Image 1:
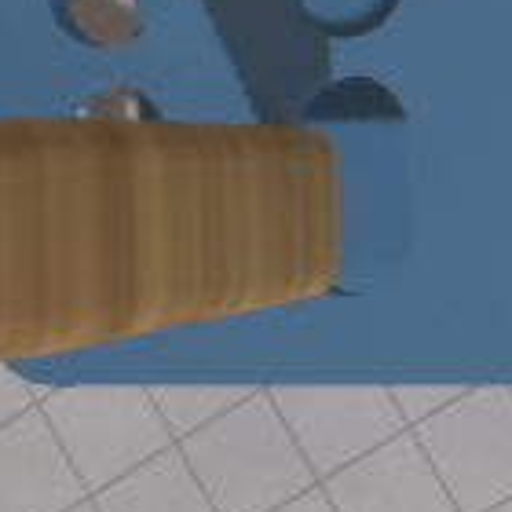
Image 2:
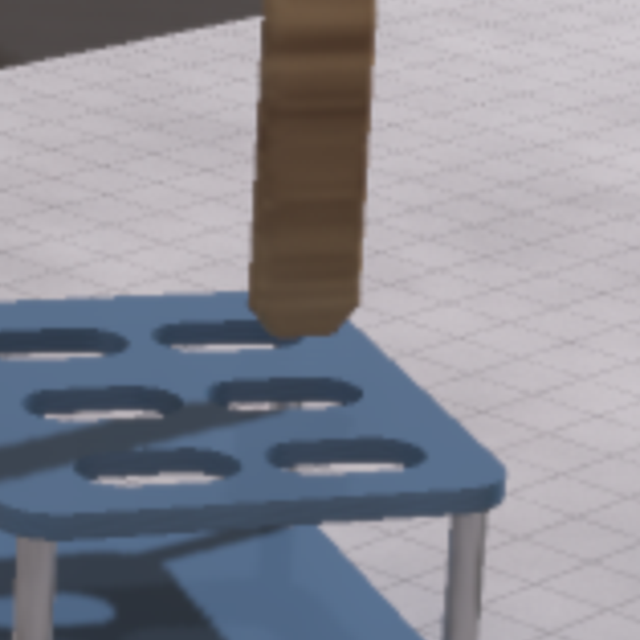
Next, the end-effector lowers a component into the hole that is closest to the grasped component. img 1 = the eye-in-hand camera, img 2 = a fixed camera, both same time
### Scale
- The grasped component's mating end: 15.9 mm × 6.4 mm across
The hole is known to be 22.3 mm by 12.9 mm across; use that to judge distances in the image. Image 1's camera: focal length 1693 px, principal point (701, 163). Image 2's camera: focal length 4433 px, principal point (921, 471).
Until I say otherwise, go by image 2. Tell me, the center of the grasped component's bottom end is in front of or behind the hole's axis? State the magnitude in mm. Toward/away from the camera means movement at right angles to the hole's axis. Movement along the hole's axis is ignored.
1 mm behind
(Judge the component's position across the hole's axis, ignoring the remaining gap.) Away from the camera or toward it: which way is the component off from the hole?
away
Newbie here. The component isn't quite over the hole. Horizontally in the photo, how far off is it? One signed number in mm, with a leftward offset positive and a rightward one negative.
-2 mm
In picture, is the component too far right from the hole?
Yes
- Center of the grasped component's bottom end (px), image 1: (318, 210)
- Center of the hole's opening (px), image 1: (349, 185)
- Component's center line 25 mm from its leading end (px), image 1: (200, 221)
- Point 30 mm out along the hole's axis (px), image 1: (217, 194)
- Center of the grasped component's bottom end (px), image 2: (302, 332)
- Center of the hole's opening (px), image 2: (284, 393)
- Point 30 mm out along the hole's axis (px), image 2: (296, 184)
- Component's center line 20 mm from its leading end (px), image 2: (310, 192)
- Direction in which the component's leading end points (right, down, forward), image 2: [-0.10, 0.94, 0.33]
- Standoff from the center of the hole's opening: 9 mm
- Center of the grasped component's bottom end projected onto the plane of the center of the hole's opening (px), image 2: (298, 392)
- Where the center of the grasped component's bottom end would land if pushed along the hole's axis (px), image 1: (351, 207)
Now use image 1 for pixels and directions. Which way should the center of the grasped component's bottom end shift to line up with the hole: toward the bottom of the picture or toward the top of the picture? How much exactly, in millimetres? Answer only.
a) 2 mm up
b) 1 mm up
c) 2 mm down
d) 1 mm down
a
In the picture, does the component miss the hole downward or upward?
It misses downward in the picture.
